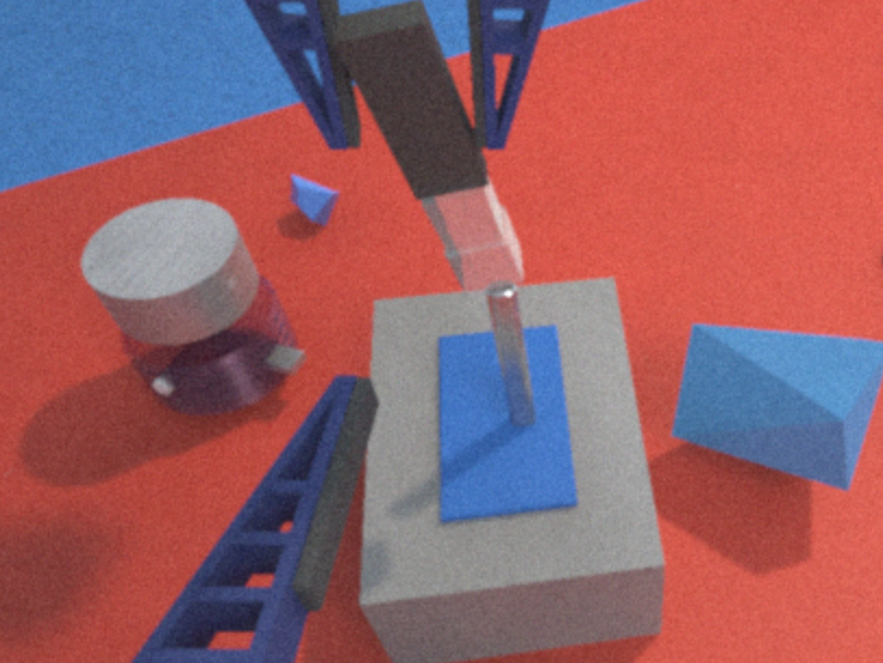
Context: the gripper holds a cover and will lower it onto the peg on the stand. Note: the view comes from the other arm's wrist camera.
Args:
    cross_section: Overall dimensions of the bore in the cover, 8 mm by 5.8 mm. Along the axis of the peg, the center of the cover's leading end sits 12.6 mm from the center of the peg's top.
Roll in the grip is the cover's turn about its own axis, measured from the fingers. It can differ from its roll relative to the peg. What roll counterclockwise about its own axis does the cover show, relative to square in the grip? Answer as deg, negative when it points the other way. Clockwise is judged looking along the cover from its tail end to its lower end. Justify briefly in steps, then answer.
Across its lower end, its midline runs from (463, 275) to (522, 263)
Square in the fingers, that would run from (463, 275) to (522, 264)
So it's rolled about 2° counterclockwise
Answer: 2
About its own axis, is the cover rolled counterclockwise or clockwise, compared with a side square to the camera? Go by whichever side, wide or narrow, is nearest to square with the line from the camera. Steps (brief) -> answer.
Across its lower end, its midline runs from (463, 275) to (522, 263)
Square to the camera, that would run from (464, 281) to (520, 257)
So it's rolled about 15° clockwise
Answer: clockwise
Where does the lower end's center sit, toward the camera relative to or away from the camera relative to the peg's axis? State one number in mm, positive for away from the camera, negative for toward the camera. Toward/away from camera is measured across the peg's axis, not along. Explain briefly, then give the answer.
Lower end at (492, 269), peg at (500, 286)
Gap along the axis ≈ 12.6 mm
Pushed straight on, it lands at (499, 309)
Its miss has a component of 22.3 px toward the camera
Scale that way ≈ 3.07 px/mm
Offset = 22.3 / 3.07 = 7.3 mm
Answer: -7.3
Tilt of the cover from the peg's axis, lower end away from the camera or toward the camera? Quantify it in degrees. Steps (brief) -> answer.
If it were straight, the cover would be seen about 47° from end-on
It's seen about 41° from end-on
Its tail end leans 47 - 41 = 6° toward the camera, so its lower end points away from the camera
Answer: away, 6°
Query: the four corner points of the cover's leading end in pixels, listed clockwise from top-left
(462, 256), (519, 244), (524, 283), (464, 295)
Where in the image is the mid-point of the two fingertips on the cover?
(418, 138)
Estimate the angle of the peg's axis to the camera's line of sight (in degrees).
45°
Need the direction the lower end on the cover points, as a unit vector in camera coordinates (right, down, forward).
[0.11, 0.47, 0.88]
